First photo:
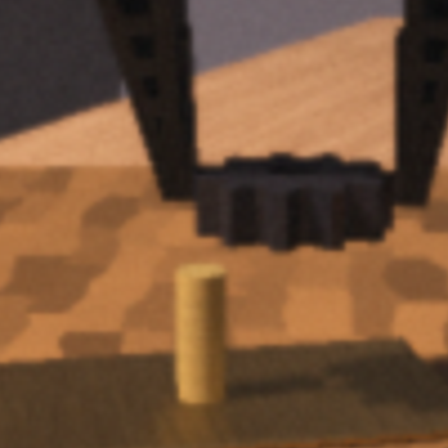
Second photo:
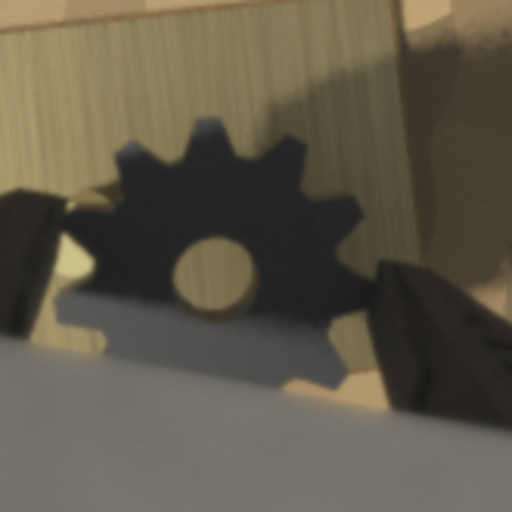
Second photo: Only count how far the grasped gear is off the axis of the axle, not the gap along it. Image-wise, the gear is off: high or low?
Low

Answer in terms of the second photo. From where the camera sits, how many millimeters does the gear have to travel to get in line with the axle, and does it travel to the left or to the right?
15.2 mm, to the left
